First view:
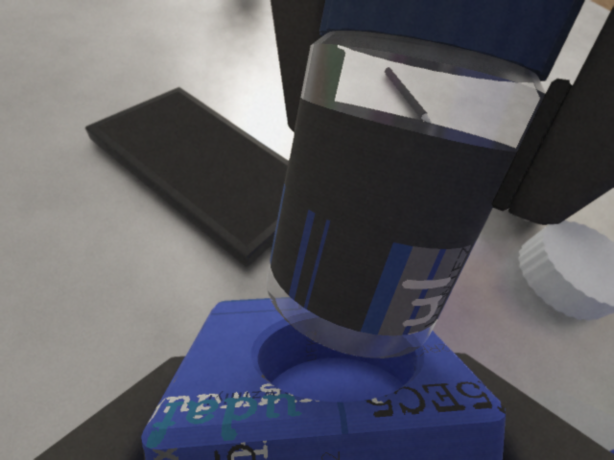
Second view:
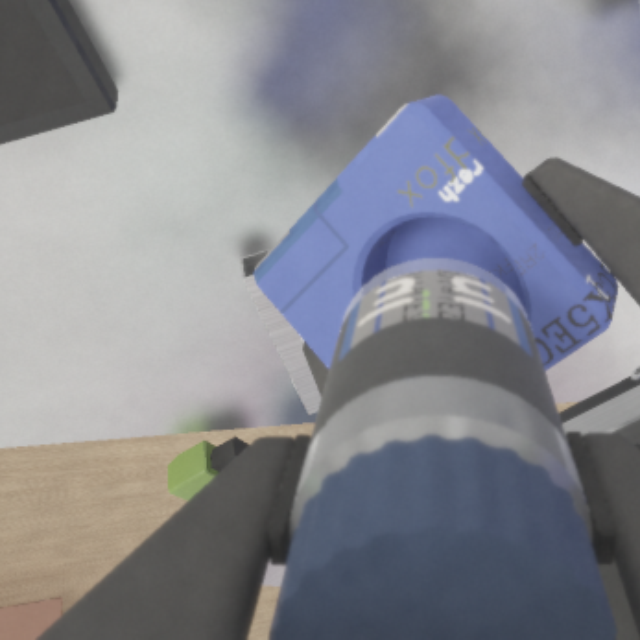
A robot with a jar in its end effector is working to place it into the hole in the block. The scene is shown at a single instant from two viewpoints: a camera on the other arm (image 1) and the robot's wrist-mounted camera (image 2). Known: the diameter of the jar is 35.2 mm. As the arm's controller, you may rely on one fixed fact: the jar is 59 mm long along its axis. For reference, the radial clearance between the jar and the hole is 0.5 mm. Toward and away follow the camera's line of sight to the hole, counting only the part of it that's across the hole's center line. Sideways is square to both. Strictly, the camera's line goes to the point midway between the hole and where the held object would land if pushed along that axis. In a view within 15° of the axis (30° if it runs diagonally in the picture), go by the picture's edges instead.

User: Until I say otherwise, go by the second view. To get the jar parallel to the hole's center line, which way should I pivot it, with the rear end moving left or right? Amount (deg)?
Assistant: 18 degrees left
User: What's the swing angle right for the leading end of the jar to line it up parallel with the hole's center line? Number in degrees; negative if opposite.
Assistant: 18
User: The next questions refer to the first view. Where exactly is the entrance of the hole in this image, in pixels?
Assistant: (335, 344)
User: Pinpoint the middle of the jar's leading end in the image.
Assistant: (346, 299)
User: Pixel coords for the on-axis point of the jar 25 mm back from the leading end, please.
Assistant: (381, 190)
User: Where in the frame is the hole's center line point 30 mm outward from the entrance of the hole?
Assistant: (332, 216)
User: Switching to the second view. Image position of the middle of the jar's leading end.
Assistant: (435, 340)
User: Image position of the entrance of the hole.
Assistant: (436, 303)
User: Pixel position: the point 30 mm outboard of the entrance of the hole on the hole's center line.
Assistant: (373, 377)
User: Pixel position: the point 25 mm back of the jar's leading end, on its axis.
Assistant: (437, 430)
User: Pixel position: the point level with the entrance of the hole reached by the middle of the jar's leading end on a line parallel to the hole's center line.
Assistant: (456, 312)
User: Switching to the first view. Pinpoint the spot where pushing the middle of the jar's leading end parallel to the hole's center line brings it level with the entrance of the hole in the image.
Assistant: (347, 352)
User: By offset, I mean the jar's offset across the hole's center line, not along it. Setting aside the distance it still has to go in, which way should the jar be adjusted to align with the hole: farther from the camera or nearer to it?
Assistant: Farther
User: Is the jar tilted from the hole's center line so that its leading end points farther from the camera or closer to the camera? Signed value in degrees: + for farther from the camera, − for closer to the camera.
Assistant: 15
